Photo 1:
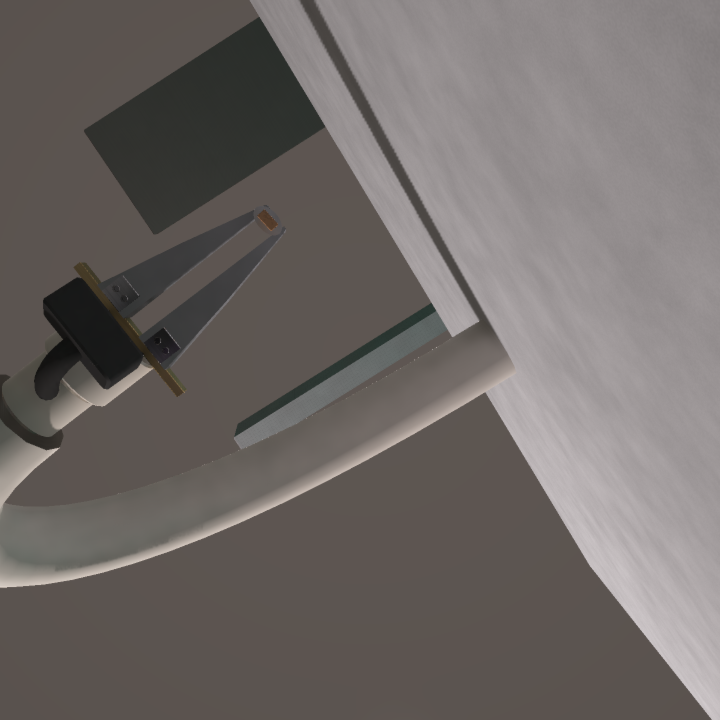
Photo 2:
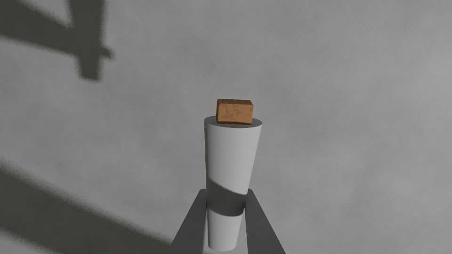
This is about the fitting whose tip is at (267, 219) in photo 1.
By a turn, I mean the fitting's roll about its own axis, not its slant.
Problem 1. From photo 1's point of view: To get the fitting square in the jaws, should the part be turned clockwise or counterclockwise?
clockwise

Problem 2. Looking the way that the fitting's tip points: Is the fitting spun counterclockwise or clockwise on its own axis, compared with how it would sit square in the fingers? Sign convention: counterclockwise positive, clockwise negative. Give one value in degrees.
-5.7

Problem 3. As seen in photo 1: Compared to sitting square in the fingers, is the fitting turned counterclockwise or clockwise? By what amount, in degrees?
5.7 degrees counterclockwise
